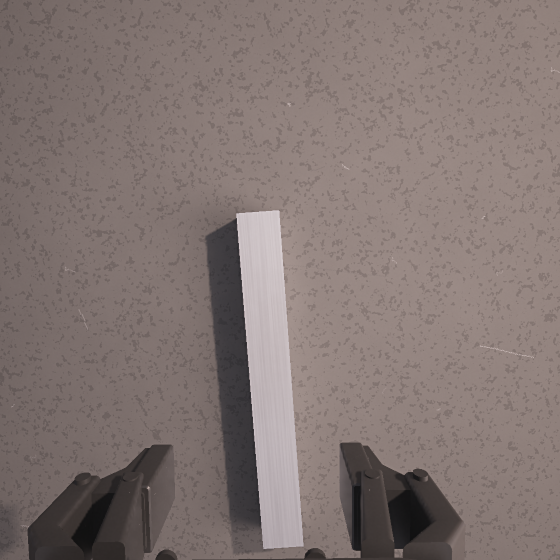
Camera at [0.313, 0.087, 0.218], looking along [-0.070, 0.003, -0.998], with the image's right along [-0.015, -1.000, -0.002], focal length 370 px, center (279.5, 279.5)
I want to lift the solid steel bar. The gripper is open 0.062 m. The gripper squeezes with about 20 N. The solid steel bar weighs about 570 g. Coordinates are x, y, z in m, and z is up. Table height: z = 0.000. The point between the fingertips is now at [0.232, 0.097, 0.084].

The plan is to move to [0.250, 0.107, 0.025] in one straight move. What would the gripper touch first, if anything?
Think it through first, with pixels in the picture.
Path of the gripper's tip: [256, 471] to [245, 372]
Height above the table: 0.084 m to 0.025 m
Nothing is in the way.
Answer: Nothing
